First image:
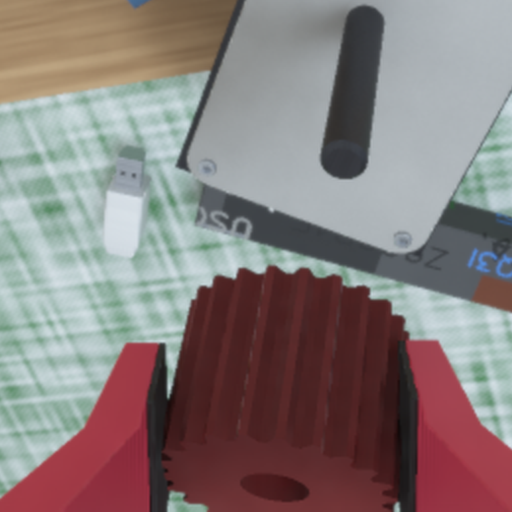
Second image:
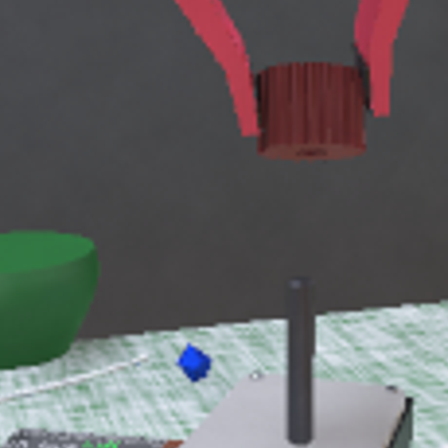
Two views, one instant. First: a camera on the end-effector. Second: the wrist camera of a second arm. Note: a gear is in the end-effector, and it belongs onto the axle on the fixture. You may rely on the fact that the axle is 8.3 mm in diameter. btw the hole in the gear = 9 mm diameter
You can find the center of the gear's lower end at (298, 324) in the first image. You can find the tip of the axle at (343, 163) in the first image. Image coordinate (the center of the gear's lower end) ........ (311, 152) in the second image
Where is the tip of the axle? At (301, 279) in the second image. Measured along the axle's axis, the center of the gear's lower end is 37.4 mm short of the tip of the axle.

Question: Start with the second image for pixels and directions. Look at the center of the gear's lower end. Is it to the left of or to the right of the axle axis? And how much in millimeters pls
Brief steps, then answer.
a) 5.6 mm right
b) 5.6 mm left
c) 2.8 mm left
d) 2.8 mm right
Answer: Leading end at (311, 152), axle at (301, 279)
Gap along the axis ≈ 37.4 mm
Pushed straight on, it lands at (310, 278)
Its miss has a component of 9.4 px to the right
Scale that way ≈ 3.4 px/mm
Offset = 9.4 / 3.4 = 2.8 mm
=> d
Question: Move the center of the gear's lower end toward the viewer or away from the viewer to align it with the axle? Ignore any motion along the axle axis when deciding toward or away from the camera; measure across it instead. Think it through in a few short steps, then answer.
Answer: The second image: leading end at (311, 152), axle at (301, 279)
The first image: leading end at (298, 324), axle at (343, 163)
Let g be the gap along the axis, d the offset away from the second image's camera, and s the offset to the right in the second image
s ≈ 2.8 mm
In the second image it looks 36.6 mm out along the axis: 0.97 g + 0.26 d = 36.6
In the first image it looks 23.4 mm out along the axis: 0.59 g + 0.81 d + 0.01 s = 23.4
Solving: g = 37.3 mm, d = 1.7 mm
=> Toward
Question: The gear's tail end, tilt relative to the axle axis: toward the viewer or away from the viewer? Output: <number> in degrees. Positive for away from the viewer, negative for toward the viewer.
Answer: 17
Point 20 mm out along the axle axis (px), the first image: (331, 239)
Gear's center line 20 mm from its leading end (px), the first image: (278, 464)
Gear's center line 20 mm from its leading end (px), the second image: (309, 84)
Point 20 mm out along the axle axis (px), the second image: (301, 212)
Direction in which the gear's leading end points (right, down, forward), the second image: [0.01, 1.00, 0.06]
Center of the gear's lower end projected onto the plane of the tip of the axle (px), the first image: (326, 168)
